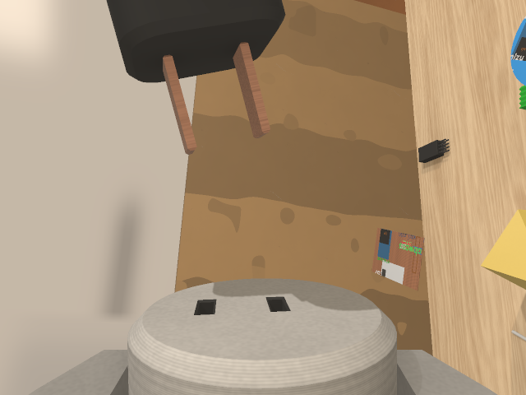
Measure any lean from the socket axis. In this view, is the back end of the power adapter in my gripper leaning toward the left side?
Yes
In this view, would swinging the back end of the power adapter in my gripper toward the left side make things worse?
Yes
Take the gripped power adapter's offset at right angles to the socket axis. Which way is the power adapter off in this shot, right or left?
It's off to the left.
